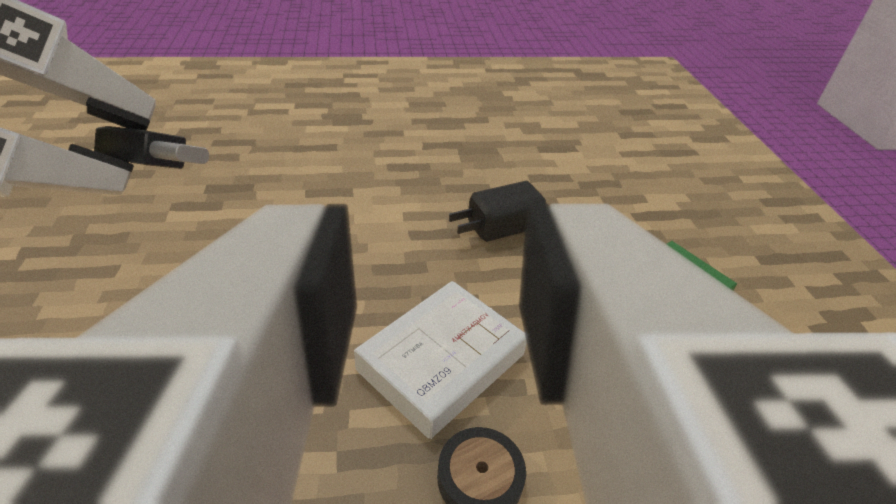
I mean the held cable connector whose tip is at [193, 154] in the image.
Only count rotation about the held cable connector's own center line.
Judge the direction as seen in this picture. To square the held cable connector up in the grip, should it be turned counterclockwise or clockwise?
Clockwise
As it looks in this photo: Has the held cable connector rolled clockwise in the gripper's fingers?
No
